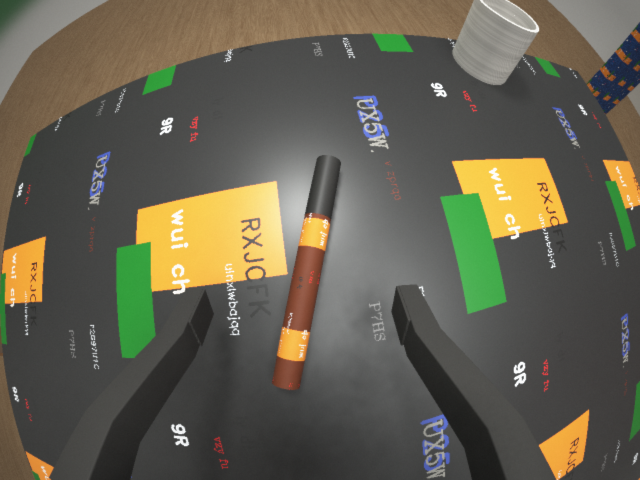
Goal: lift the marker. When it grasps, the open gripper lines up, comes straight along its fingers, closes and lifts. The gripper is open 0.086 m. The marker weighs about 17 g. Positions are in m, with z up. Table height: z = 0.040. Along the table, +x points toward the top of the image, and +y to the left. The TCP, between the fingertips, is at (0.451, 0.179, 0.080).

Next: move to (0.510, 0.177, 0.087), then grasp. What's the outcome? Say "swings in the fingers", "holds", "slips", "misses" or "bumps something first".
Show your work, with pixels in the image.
Open fingertips: (218, 180) and (392, 174)
Their height above the table: 0.047 m
Way in: clear.
Between the pads: nothing. They close 0.036 m short of it.
Answer: misses

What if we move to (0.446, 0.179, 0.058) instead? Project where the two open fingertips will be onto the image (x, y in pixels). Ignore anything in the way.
(224, 311) and (383, 309)
